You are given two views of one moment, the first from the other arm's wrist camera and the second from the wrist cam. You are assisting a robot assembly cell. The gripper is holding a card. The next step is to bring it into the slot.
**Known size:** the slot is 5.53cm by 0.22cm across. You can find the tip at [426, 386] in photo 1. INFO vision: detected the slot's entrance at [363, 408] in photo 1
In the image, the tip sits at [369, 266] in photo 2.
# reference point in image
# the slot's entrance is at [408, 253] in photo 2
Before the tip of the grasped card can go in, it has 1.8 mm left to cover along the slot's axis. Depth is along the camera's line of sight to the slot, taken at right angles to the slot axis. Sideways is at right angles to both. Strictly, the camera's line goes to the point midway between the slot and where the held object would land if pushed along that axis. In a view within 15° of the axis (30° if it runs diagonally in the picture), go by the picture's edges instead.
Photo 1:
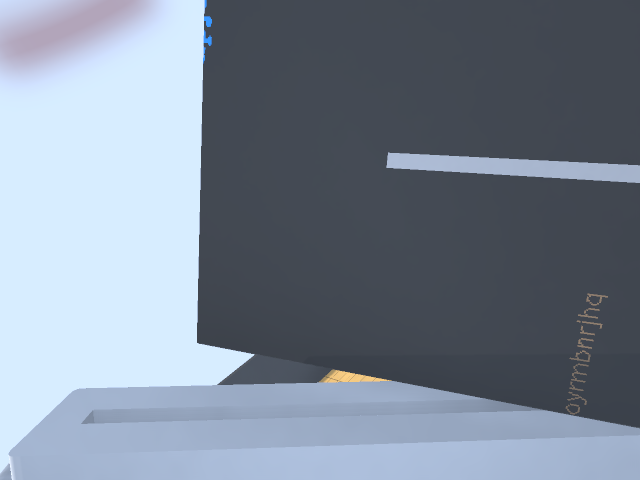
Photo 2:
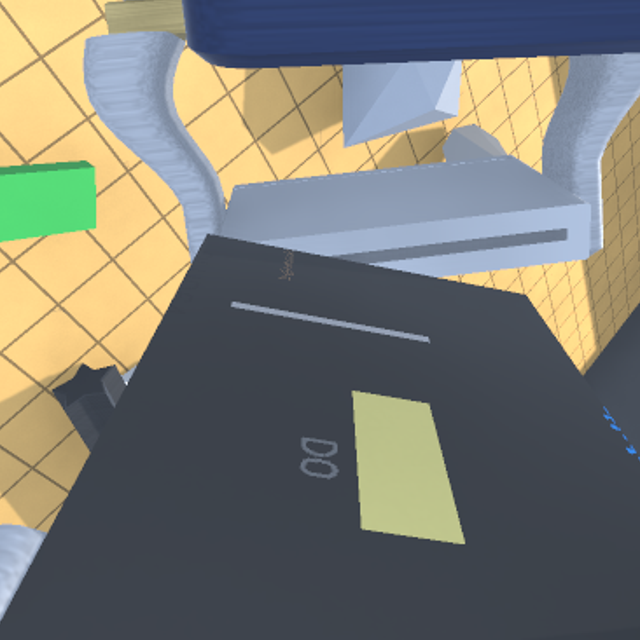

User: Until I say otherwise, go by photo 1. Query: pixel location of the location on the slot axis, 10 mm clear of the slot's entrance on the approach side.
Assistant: [366, 316]
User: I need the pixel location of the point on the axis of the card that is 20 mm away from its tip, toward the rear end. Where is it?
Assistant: [450, 197]
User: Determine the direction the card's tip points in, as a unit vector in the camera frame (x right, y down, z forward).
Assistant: [-0.07, 0.99, 0.15]
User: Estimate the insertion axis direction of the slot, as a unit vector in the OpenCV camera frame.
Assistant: [-0.01, 0.99, 0.16]
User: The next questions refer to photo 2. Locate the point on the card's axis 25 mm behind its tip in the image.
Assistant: [382, 341]
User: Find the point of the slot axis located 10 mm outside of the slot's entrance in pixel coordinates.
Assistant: [420, 276]
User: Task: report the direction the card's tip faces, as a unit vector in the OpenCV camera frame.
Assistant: [-0.03, -0.31, 0.95]
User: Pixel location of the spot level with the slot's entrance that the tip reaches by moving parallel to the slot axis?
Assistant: [368, 262]
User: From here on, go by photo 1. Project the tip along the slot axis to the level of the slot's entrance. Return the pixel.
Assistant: [425, 401]
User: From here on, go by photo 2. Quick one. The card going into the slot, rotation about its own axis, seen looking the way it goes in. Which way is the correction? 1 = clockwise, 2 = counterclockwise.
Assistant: 2
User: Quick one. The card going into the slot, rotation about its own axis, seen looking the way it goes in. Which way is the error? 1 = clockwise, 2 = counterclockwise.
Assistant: 1
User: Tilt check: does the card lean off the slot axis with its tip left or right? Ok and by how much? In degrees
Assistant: 3 degrees right
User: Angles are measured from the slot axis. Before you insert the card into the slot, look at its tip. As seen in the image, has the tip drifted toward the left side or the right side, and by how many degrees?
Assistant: The right side, 3 degrees
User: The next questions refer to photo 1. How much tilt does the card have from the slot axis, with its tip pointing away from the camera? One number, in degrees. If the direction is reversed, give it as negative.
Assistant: -1
